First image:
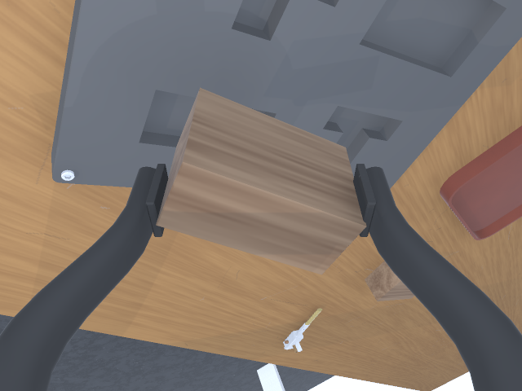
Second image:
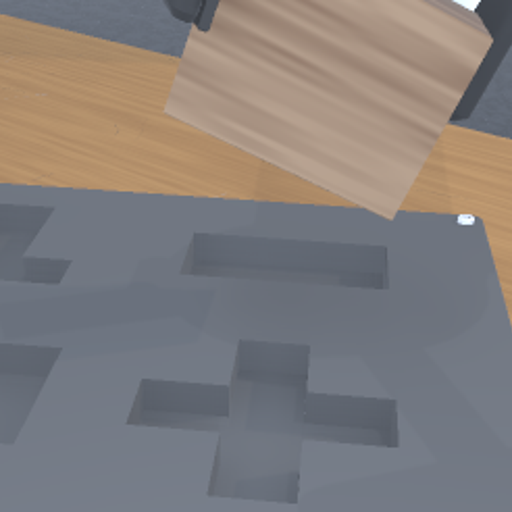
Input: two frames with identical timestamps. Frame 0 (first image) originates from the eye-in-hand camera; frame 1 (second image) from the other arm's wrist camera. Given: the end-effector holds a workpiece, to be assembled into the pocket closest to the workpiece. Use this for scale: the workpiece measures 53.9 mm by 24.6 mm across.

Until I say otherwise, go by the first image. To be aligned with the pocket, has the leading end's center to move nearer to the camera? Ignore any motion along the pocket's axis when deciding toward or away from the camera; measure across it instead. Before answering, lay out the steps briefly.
The first image: leading end at [261, 146], pocket at [210, 127]
The second image: leading end at [283, 150], pocket at [286, 259]
Let g be the gap along the axis, d the offset away from the first image's camera, and s the offset to the right in the first image
s ≈ 14.7 mm
In the first image it looks 12.6 mm out along the axis: 0.66 g + 0.75 d - 0.05 s = 12.6
In the second image it looks 23.5 mm out along the axis: 0.9 g + 0.33 d - 0.28 s = 23.5
Solving: g = 35.7 mm, d = -13.6 mm
Answer: no

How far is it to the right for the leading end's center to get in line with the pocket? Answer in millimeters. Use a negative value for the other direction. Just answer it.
-14.7

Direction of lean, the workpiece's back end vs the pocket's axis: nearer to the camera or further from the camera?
nearer

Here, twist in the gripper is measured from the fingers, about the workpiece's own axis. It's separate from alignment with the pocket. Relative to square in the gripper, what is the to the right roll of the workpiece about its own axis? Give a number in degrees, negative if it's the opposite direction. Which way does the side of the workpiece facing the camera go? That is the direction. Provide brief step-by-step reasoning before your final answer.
Across its leading end, its midline runs from [187, 117] to [327, 171]
Square in the fingers, that would run from [184, 146] to [338, 146]
So it's rolled about 25° to the right
Answer: 25

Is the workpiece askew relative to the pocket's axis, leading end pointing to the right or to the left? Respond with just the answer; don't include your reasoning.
right

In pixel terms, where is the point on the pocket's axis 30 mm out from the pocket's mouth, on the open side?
[231, 175]

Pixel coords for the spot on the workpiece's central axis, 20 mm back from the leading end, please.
[261, 183]

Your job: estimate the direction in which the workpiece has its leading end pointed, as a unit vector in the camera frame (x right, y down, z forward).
[0.00, -0.67, 0.74]

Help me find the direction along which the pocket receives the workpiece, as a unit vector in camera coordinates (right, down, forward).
[-0.34, -0.72, 0.60]

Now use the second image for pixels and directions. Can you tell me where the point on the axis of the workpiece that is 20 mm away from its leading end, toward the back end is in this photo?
[323, 60]

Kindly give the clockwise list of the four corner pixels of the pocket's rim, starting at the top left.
[193, 232], [386, 246], [389, 289], [179, 274]

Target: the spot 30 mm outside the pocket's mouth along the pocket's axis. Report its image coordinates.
[294, 146]

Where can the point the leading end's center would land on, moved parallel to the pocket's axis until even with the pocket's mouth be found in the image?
[275, 294]

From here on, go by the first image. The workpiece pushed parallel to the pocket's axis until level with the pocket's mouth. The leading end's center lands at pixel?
[231, 89]

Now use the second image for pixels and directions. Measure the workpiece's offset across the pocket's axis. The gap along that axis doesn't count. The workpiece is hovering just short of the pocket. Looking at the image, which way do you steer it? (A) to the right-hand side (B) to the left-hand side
A

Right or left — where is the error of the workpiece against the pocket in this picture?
Left
